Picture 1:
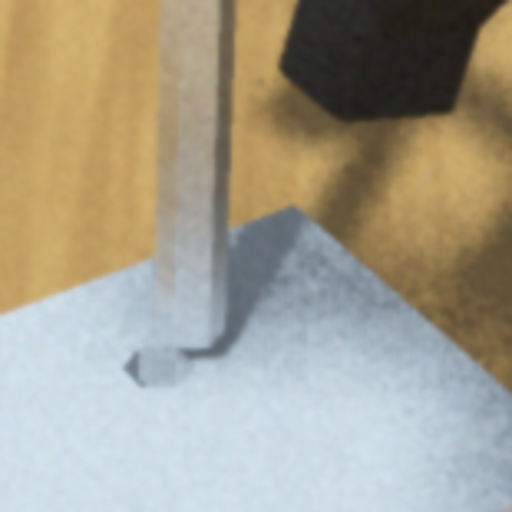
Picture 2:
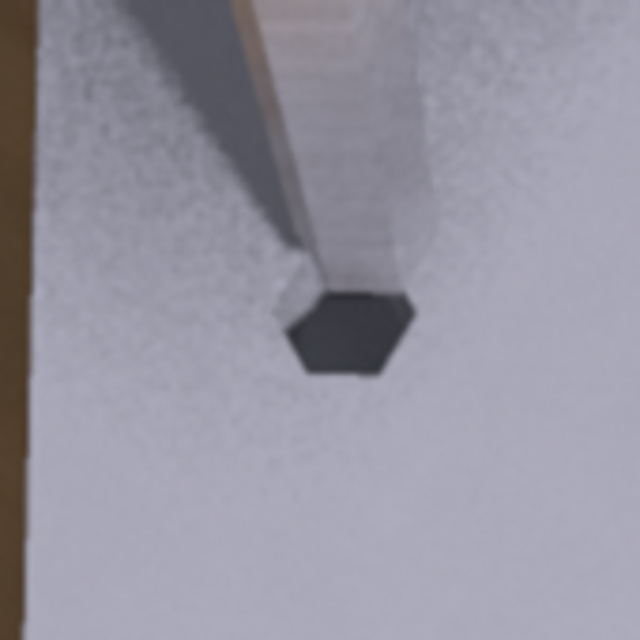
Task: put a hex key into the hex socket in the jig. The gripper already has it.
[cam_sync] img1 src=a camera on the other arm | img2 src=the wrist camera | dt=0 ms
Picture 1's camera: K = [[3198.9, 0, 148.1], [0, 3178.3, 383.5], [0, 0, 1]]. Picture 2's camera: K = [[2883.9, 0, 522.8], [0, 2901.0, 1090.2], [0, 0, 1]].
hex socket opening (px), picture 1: (159, 366)
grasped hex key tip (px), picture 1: (189, 333)
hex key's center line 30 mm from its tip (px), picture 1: (196, 51)
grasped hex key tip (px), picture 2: (367, 233)
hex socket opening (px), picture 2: (344, 312)
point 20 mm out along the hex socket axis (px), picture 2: (314, 161)
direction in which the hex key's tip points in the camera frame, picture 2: [0.02, 0.06, 1.00]
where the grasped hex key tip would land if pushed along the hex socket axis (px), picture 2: (372, 259)
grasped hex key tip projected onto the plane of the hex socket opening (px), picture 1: (188, 365)
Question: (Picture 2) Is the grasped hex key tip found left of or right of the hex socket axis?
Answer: right
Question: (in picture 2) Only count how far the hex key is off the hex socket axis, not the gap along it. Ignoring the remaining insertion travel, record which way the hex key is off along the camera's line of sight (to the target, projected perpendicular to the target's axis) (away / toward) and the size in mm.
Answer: Away, 2 mm
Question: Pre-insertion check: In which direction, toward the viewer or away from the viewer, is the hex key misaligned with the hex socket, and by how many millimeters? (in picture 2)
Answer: Away from the viewer, 2 mm
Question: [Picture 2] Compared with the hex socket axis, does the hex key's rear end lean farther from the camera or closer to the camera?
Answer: farther
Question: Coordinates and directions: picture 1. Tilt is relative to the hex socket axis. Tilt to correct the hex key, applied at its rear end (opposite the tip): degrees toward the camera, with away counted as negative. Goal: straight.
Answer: 2°
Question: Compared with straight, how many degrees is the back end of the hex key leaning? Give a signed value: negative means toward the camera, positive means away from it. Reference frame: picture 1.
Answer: +2°
